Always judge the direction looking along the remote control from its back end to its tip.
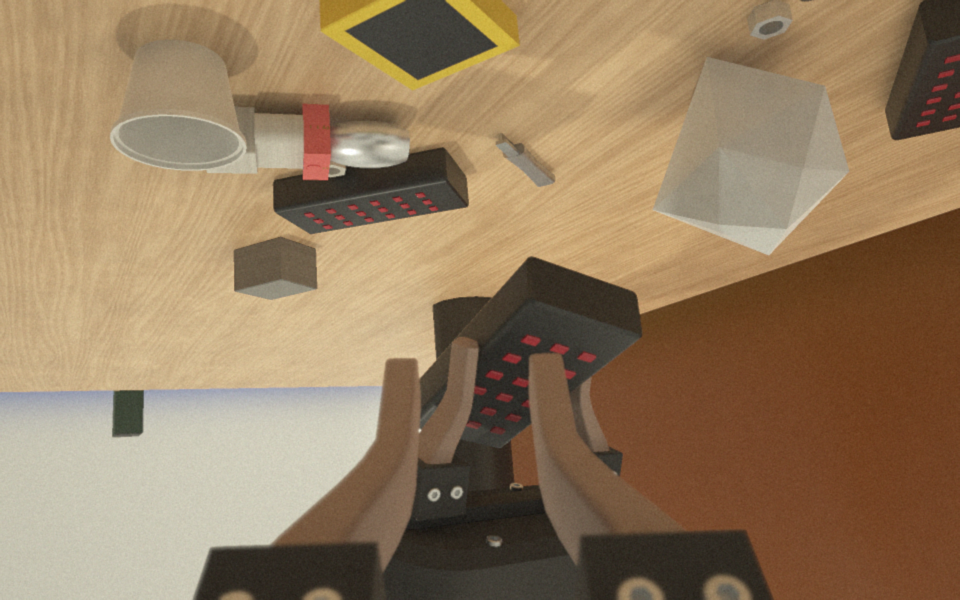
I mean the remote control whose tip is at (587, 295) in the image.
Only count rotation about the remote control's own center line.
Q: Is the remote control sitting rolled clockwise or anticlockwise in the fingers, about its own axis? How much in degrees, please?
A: 16 deg anticlockwise

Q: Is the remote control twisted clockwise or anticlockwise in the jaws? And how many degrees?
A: 16 deg anticlockwise
